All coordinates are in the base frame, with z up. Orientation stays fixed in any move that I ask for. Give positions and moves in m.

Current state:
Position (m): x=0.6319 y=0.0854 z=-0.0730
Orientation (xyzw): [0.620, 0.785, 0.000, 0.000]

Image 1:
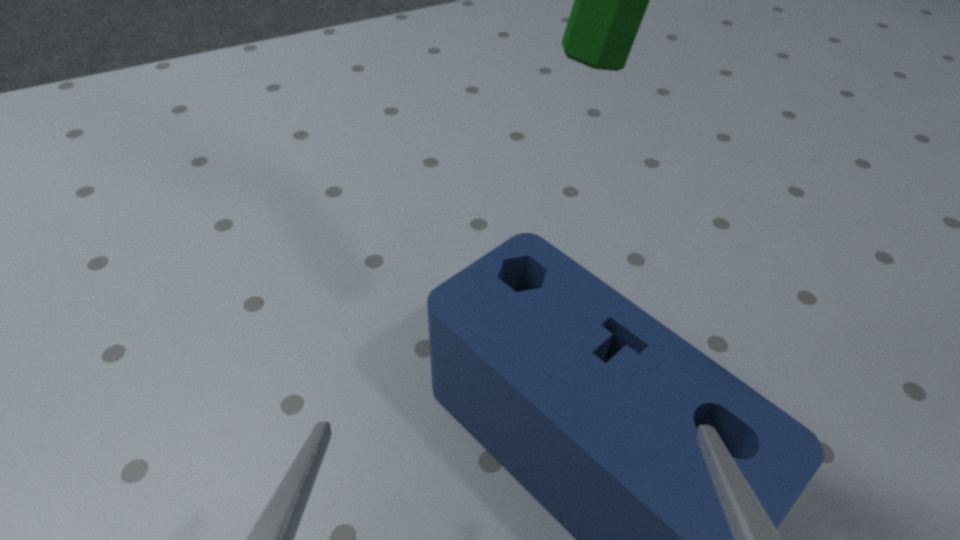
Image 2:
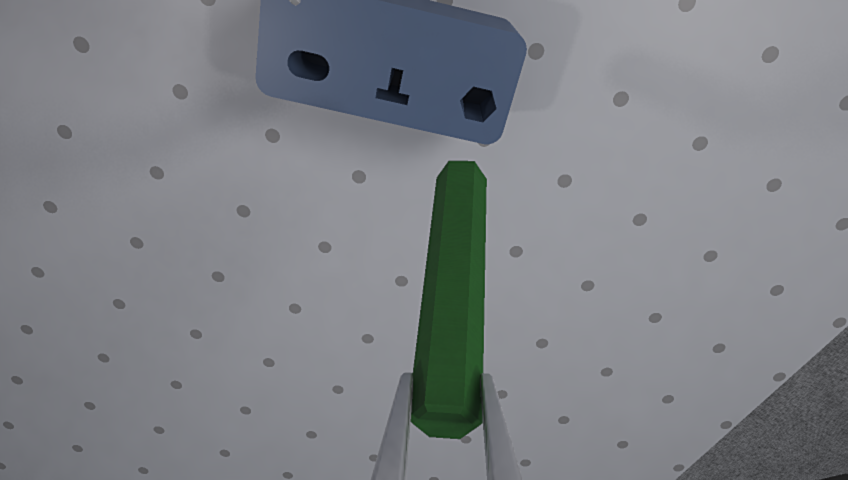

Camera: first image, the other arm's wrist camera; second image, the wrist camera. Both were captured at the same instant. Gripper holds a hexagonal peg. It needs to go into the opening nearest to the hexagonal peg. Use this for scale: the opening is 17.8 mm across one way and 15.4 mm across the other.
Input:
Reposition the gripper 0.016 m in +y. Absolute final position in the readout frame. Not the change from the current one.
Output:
x=0.6319 y=0.1014 z=-0.0730
